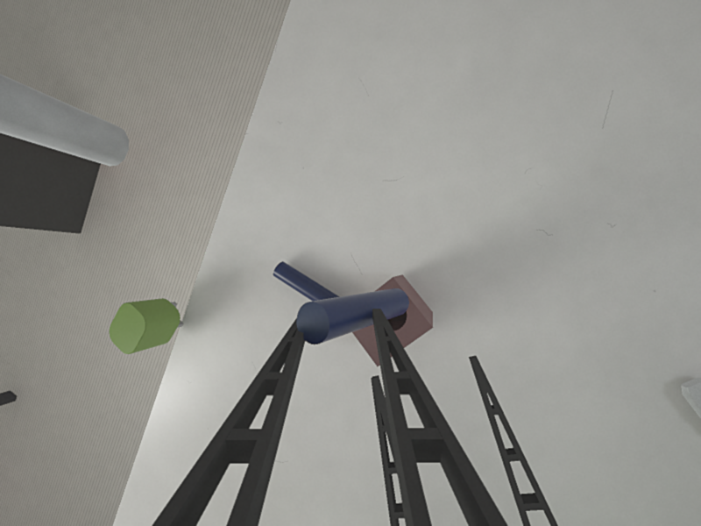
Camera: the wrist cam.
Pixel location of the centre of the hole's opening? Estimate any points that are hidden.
(390, 314)

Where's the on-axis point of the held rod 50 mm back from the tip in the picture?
(351, 313)

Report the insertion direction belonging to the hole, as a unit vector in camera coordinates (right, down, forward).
[0.28, 0.00, 0.96]

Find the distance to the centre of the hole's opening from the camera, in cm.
18.8 cm

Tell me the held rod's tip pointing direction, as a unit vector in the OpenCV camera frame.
[0.55, -0.01, 0.83]

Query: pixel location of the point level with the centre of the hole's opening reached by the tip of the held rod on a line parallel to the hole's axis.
(397, 300)

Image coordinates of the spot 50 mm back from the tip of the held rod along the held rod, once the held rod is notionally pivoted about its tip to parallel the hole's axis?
(382, 314)

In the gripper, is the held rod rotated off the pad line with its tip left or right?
Right

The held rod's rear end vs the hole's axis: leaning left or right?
Left

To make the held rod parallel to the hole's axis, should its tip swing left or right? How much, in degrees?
Left, 17.1 deg

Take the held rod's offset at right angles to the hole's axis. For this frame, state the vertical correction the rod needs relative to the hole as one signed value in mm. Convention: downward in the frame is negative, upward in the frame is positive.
-10 mm

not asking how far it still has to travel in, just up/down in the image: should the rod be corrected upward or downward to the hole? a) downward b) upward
a
